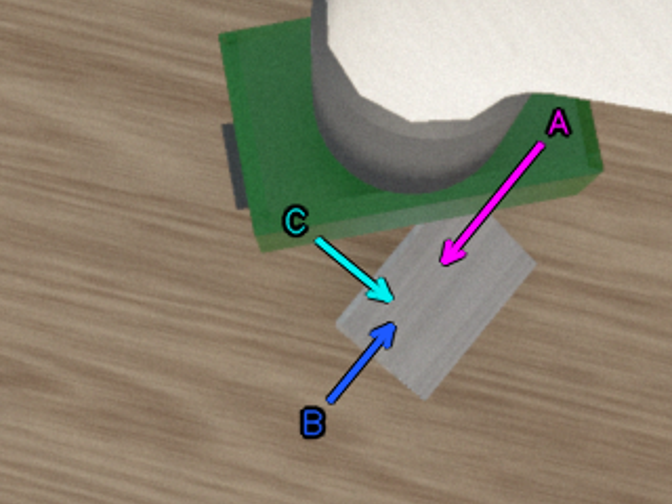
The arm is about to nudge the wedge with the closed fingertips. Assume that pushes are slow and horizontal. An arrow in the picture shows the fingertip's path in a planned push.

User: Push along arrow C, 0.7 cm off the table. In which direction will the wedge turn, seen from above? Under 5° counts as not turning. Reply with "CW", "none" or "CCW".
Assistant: CCW
